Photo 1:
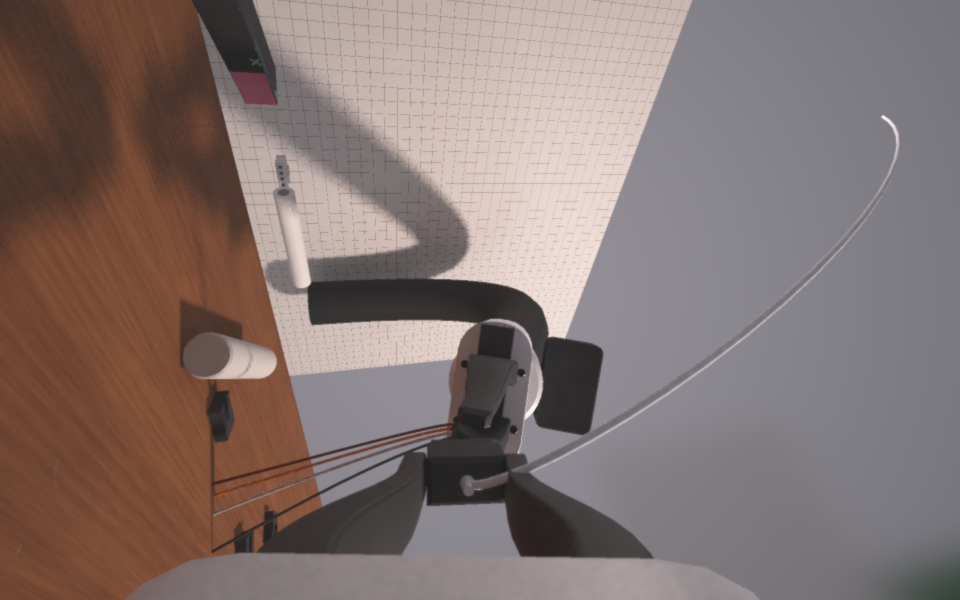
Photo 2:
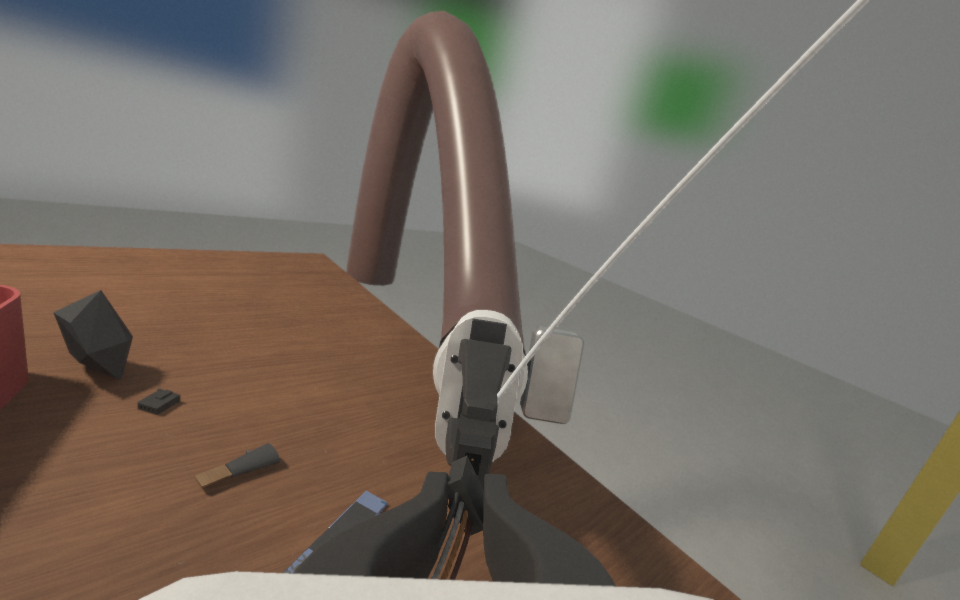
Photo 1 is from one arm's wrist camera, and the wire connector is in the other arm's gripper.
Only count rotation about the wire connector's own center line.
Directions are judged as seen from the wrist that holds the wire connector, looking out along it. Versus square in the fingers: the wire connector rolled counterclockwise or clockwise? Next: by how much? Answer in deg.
27° counterclockwise

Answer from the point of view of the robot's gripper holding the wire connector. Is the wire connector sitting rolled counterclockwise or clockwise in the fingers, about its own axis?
Counterclockwise

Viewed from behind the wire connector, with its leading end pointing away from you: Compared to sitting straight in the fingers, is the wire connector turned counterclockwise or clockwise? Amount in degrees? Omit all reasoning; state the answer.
27° counterclockwise
